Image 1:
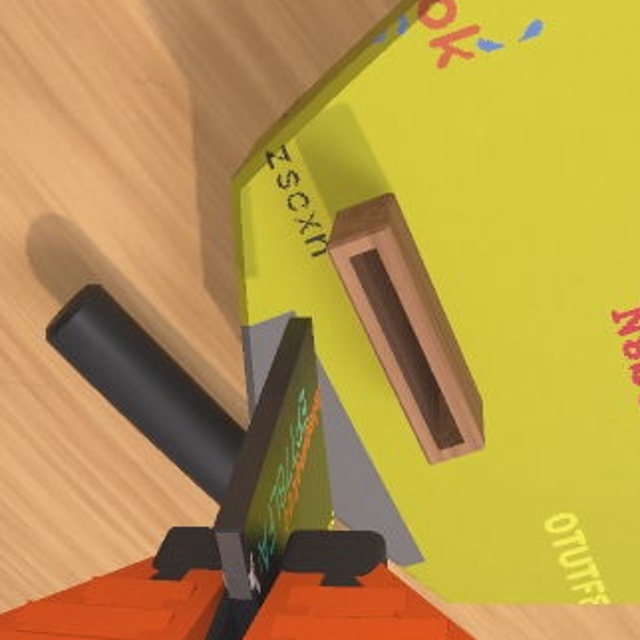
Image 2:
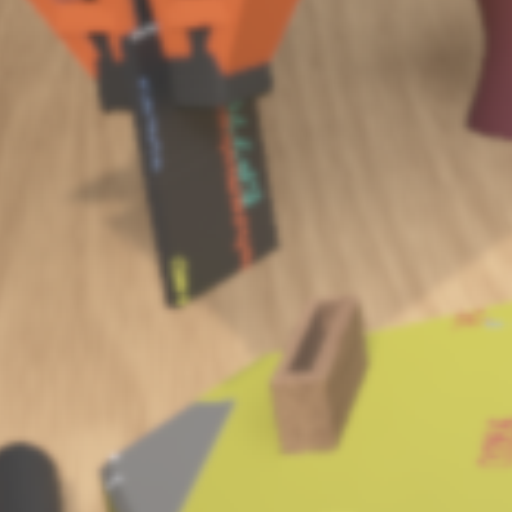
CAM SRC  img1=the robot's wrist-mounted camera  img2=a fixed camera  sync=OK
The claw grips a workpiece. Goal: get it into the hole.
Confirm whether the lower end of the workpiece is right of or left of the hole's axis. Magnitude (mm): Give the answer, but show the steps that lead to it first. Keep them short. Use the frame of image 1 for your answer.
Leading end at (313, 425), hole at (409, 355)
Gap along the axis ≈ 8.1 mm
Pushed straight in, it lands at (322, 382)
Its miss has a component of 82.7 px left
Scale that way ≈ 9.5 px/mm
Offset = 82.7 / 9.5 = 8.7 mm
Answer: 8.7 mm left

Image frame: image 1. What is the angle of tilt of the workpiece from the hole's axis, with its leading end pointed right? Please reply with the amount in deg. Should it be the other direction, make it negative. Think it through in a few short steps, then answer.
Leading end at (313, 425)
20 mm back along its center line: (280, 554)
If it were straight, that would be at (285, 562)
The difference has a component of 5.8 px left
At about 12.1 px/mm, that's 5.8 / 12.1 = 0.5 mm
Its back end leans asin(0.5 / 20) = 1° that way, so its leading end points right
Answer: 1

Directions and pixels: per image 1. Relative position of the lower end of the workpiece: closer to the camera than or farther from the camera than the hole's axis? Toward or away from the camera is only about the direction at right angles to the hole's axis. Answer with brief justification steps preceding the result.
Image 1: leading end at (313, 425), hole at (409, 355)
Image 2: leading end at (224, 278), hole at (315, 335)
Let g be the gap along the axis, d the offset away from image 1's camera, and s the offset to the right in image 1
s ≈ -8.7 mm
In image 1 it looks 7.6 mm out along the axis: 0.5 g + 0.86 d + 0.08 s = 7.6
In image 2 it looks 8.4 mm out along the axis: 0.94 g - 0.24 d - 0.22 s = 8.4
Solving: g = 8.2 mm, d = 4.9 mm
Answer: farther

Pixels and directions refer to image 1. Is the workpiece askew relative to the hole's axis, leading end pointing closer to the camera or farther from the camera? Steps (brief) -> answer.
Leading end at (313, 425)
20 mm back along its center line: (280, 554)
If it were straight, that would be at (285, 562)
The difference has a component of 6.5 px closer to the camera
At about 8.84 px/mm, that's 6.5 / 8.84 = 0.7 mm
Its back end leans asin(0.7 / 20) = 2° that way, so its leading end points farther from the camera
Answer: farther

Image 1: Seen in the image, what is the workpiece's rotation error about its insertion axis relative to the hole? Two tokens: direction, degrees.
clockwise 19
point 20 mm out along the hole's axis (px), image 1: (401, 471)
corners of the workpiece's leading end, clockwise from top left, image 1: (290, 316), (312, 315), (334, 521), (315, 521)
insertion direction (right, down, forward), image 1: [-0.05, -0.53, 0.85]
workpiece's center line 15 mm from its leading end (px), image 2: (204, 156)
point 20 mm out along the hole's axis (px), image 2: (289, 176)
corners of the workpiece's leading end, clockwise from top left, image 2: (165, 309), (266, 249), (280, 249), (180, 309)
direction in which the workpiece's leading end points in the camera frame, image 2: [0.11, 0.90, 0.43]
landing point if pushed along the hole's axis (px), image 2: (235, 341)
